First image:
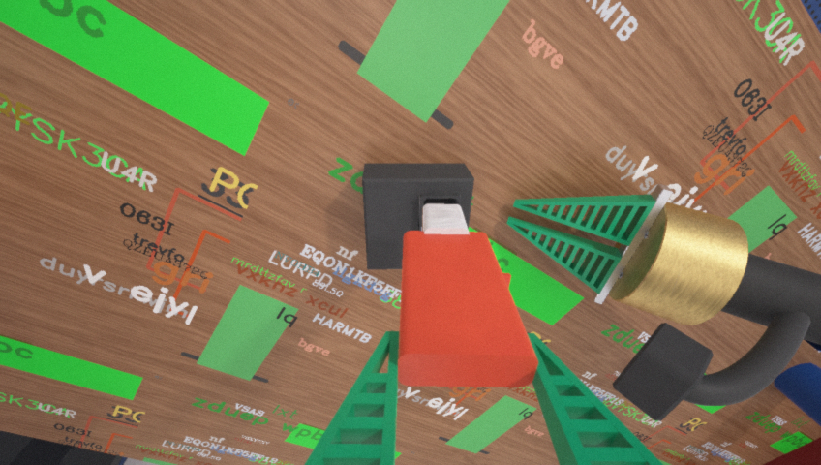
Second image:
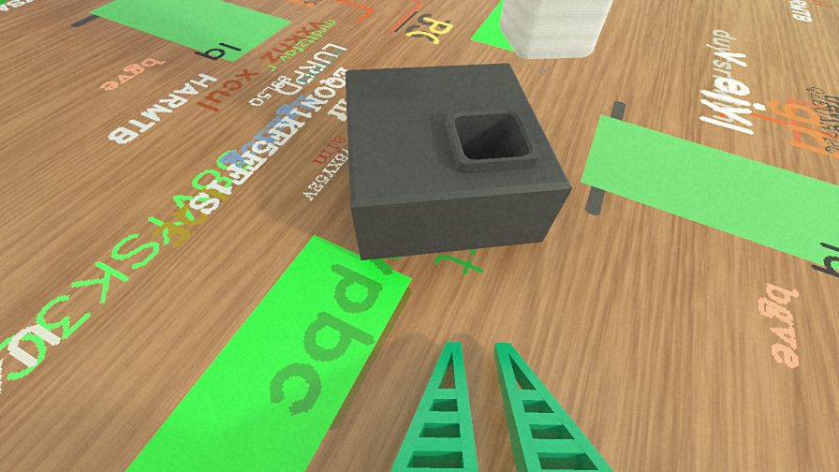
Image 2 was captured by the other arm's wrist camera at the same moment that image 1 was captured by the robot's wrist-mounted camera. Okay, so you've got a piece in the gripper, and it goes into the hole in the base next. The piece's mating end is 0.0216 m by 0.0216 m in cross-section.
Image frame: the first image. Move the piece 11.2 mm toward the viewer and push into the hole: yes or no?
No. That move goes the wrong way. Tilt the piece's back end 4 degrees to the right, pivoting on its tip. Shift the piece 11.2 mm away from the viewer. Then push it straight in.
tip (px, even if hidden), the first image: (440, 220)
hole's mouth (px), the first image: (439, 214)
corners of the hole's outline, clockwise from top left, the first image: (423, 199), (457, 198), (454, 228), (422, 229)
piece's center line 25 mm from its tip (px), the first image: (444, 243)
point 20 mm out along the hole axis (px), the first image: (444, 229)
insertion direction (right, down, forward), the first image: [-0.07, -0.50, 0.87]
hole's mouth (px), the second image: (491, 133)
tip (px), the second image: (543, 40)
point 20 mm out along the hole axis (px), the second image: (504, 79)
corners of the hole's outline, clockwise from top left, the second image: (453, 114), (513, 110), (532, 153), (466, 158)
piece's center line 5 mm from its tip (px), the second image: (548, 22)
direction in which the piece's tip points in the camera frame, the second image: [-0.04, 0.63, 0.78]
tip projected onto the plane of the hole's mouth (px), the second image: (517, 123)
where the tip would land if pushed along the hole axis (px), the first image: (434, 200)
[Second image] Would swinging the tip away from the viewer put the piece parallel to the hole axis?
yes
